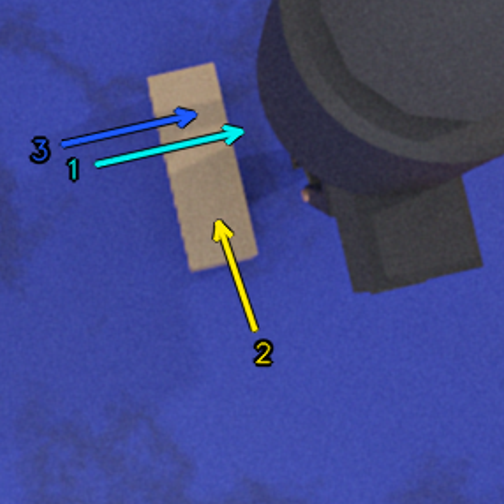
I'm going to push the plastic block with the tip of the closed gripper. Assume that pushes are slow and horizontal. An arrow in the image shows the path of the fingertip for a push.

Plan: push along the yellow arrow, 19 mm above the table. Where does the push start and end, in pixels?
From (254, 329) to (218, 223)

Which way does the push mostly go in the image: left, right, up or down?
up

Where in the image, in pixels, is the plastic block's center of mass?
(201, 171)

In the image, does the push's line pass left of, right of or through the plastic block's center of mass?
Through it

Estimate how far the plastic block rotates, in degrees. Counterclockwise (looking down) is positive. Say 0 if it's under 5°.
0
